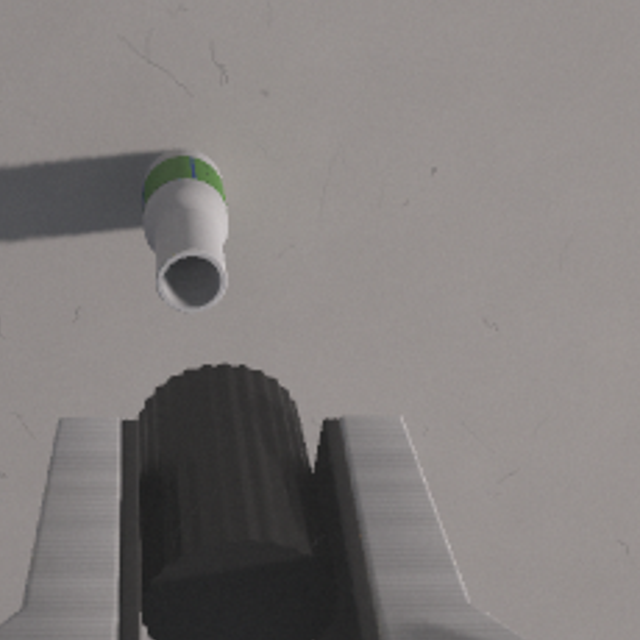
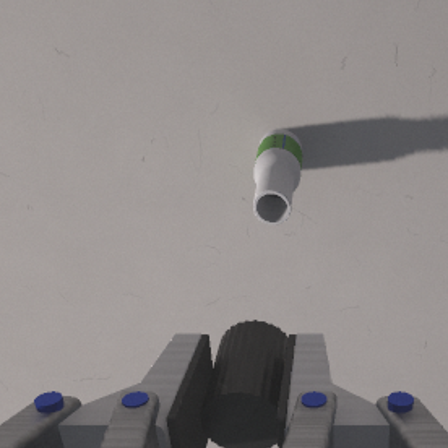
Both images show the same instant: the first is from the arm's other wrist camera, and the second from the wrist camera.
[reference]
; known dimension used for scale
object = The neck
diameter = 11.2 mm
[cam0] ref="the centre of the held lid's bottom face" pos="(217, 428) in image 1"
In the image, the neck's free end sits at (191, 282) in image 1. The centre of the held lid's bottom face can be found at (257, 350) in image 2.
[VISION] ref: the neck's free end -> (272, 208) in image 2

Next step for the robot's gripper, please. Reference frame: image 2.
Swing the held lid's back end 4.2 degrees to the far side, pivoting on its leading end. Shift the held lid 1.6 mm left and 9.0 mm to the near side. Then slide it straight on.
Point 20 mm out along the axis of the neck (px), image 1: (198, 348)
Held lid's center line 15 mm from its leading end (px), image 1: (230, 528)
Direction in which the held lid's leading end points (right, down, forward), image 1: [-0.04, -0.62, 0.79]
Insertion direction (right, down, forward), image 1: [-0.03, -0.55, 0.83]
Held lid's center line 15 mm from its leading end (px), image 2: (249, 392)
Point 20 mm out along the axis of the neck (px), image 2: (266, 245)
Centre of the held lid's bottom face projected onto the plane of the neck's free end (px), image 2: (273, 235)
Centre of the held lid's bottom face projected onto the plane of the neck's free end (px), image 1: (194, 228)
